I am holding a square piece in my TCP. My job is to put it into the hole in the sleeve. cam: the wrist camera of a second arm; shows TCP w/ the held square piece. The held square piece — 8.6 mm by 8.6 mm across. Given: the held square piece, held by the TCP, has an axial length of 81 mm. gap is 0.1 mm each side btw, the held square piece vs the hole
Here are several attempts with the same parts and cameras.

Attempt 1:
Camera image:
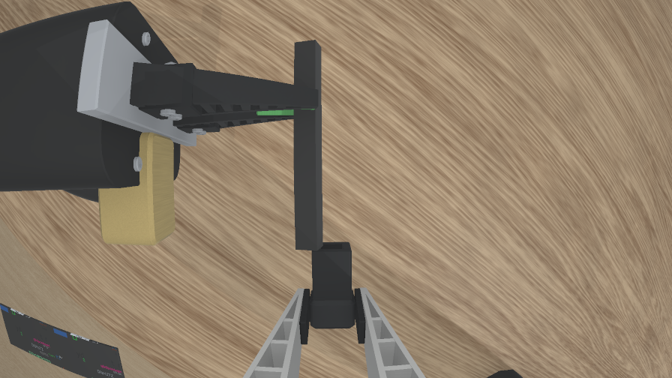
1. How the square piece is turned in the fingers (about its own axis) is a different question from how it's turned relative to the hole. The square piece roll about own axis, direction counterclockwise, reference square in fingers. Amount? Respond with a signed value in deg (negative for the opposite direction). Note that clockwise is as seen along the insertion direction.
-26
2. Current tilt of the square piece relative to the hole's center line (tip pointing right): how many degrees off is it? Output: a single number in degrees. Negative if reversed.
0
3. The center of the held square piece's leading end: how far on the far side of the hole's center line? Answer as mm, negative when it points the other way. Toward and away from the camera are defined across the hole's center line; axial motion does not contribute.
-2.6
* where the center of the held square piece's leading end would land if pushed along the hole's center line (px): [309, 247]

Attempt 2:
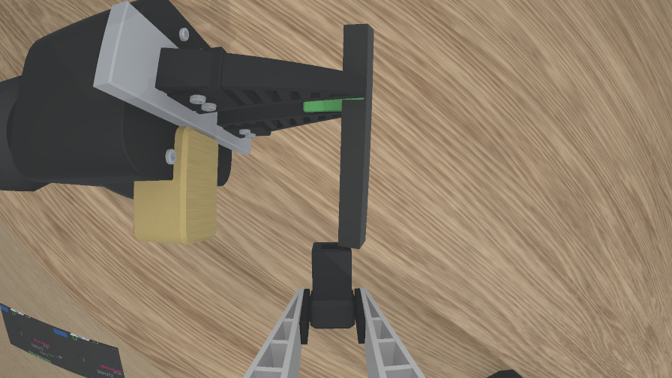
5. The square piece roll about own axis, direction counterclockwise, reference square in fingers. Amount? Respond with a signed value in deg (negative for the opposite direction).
-17
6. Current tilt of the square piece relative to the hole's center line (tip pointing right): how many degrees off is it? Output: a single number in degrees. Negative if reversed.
-2
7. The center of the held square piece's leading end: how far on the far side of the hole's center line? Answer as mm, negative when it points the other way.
-3.0
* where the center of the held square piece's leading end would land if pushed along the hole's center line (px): [352, 247]

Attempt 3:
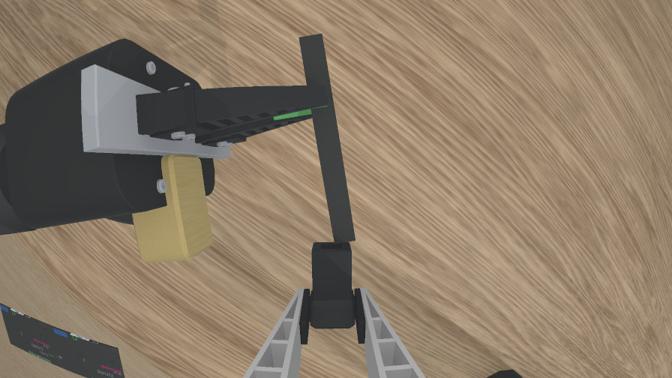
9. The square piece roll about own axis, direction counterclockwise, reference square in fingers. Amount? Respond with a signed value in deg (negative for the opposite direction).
-1
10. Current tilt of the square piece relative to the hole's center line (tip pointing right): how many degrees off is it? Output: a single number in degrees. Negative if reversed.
+9
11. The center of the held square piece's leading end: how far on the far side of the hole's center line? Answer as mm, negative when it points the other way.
+4.6
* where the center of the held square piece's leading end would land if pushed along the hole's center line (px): [344, 243]

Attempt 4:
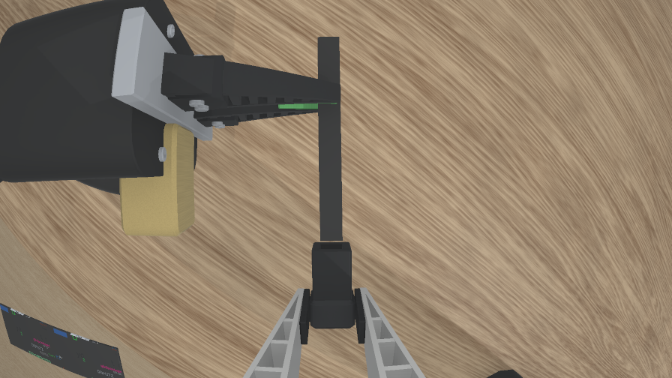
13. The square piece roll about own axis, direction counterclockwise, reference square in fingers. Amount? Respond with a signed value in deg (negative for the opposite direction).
-12
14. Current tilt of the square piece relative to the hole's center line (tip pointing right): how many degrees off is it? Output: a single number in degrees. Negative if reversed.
0
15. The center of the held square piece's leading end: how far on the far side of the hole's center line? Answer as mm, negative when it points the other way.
-0.1
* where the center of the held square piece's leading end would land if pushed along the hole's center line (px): [331, 246]

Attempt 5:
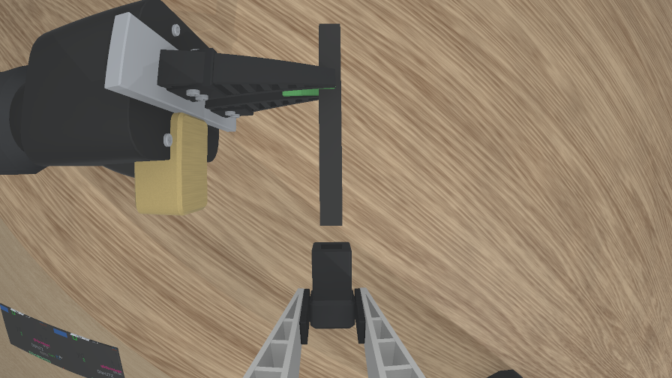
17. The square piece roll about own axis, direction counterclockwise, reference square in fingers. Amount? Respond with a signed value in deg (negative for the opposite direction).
0
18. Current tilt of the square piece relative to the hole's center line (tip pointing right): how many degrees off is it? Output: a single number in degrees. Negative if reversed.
0
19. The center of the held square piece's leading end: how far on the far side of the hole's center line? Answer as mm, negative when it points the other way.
0.0
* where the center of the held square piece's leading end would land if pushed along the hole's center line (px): [331, 246]

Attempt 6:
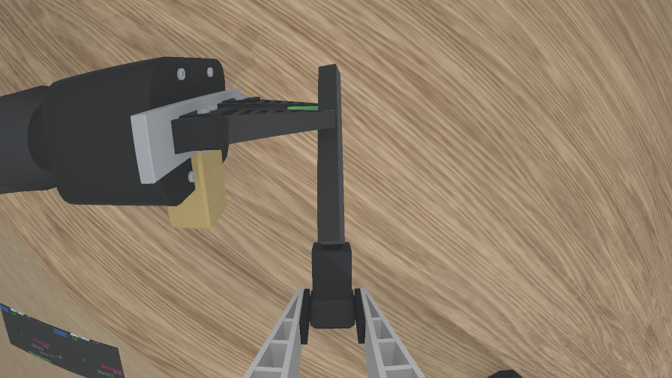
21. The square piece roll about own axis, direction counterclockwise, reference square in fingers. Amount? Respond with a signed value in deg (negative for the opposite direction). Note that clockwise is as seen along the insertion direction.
-15
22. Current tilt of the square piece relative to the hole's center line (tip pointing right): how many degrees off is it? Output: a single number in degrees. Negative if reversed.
0
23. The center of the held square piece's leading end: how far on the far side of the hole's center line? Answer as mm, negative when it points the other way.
-5.1
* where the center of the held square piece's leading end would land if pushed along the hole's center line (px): [331, 249]
